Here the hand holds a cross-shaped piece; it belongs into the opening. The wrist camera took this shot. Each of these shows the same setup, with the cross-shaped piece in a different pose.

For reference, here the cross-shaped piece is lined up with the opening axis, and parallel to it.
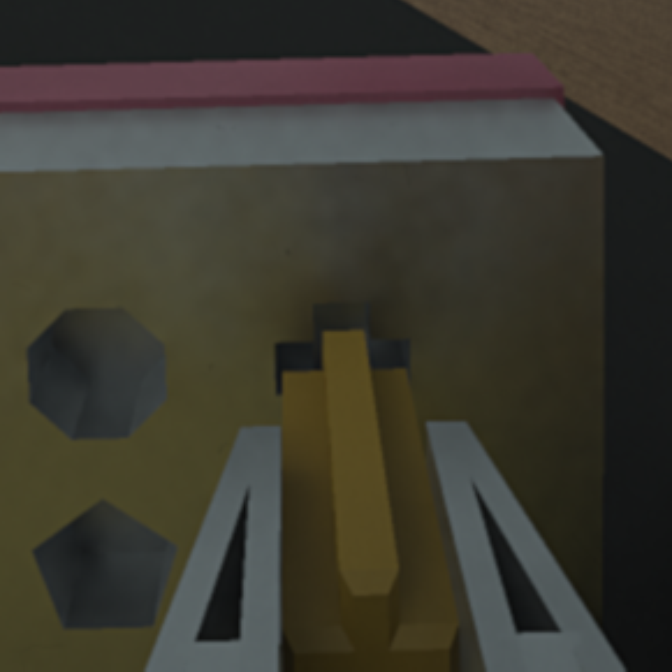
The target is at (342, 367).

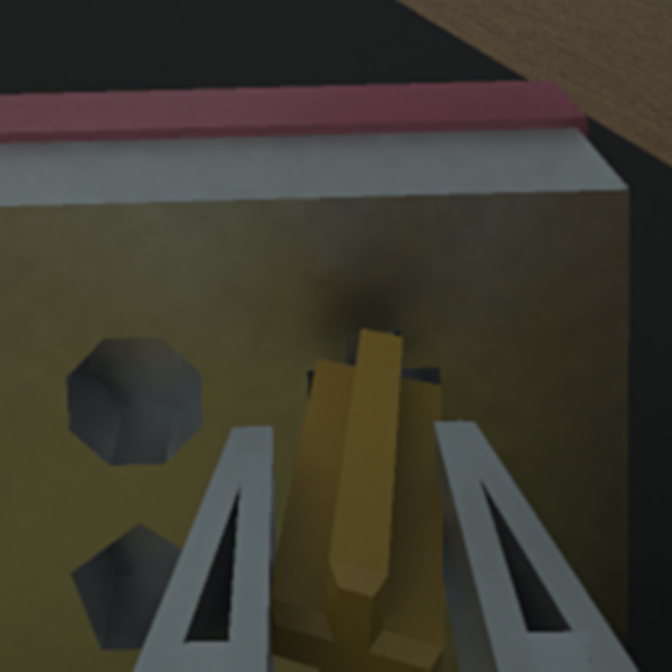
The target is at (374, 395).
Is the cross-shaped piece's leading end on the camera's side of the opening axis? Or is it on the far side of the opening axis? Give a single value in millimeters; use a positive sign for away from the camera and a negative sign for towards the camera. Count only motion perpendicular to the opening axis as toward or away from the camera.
-6.1
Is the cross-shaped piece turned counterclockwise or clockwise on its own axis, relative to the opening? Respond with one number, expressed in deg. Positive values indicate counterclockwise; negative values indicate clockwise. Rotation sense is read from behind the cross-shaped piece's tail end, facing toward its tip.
-5
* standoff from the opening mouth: 5.4 mm

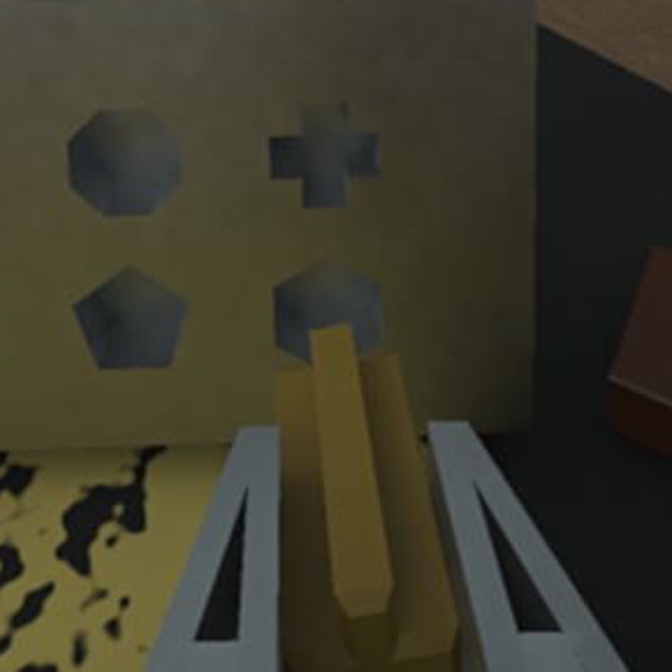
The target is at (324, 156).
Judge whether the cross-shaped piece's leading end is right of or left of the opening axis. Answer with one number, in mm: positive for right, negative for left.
-1.7
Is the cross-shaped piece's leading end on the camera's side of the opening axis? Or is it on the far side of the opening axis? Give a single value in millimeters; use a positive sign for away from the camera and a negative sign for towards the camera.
15.5
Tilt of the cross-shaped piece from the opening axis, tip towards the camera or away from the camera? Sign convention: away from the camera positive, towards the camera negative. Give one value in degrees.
-3
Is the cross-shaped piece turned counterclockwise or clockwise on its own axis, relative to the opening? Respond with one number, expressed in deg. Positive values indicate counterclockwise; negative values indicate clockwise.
7
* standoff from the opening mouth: 28.8 mm

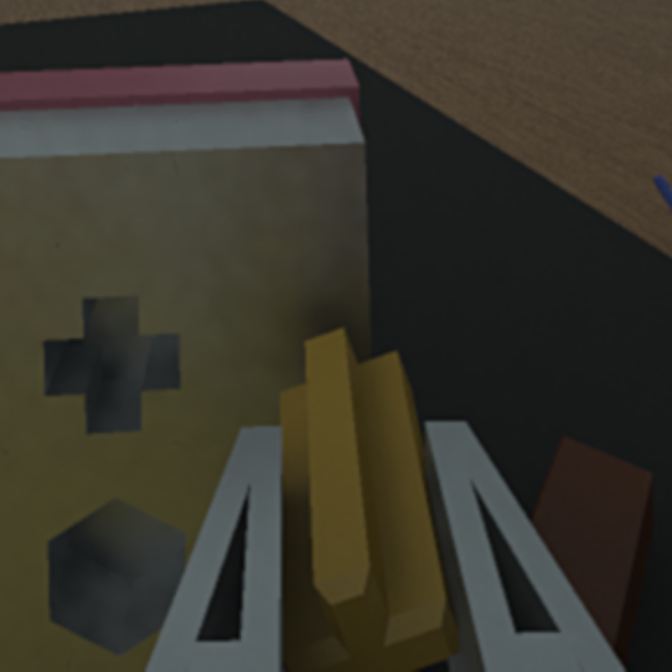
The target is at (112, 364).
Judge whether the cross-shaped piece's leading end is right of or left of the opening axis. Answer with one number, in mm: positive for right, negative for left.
32.7
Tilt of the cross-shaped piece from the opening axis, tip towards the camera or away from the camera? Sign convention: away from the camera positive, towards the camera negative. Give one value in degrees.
-5
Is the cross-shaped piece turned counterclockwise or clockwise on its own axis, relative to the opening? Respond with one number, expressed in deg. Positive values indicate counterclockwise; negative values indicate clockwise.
19
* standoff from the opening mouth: 4.3 mm
